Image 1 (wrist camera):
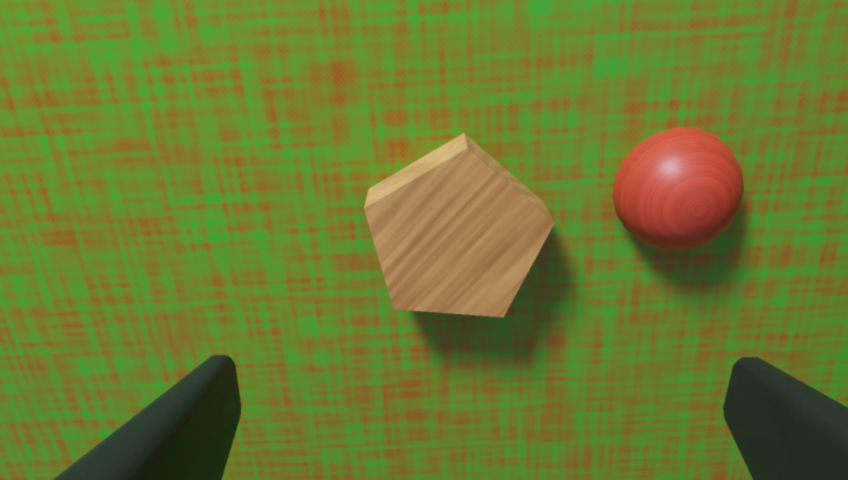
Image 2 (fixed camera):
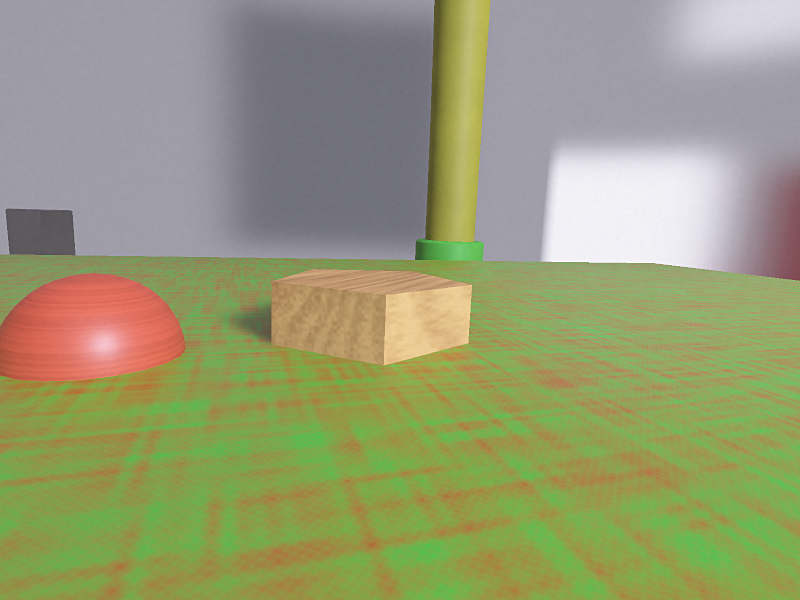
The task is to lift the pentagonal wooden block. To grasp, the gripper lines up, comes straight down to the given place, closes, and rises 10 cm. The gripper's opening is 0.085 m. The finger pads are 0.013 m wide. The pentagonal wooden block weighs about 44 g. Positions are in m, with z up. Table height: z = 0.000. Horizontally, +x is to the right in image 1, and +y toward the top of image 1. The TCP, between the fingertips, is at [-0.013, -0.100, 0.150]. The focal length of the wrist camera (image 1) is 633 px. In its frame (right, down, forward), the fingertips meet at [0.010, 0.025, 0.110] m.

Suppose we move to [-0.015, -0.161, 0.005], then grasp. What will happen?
It's held firmly, and lifts cleanly.

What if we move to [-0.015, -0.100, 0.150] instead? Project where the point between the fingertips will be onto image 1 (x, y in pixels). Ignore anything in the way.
[470, 386]

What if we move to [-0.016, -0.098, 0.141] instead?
[465, 344]

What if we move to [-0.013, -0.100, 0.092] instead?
[464, 247]

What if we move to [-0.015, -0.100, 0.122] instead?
[465, 306]

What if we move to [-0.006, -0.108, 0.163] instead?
[535, 471]

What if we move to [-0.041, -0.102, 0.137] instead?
[334, 350]

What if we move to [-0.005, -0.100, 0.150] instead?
[530, 386]
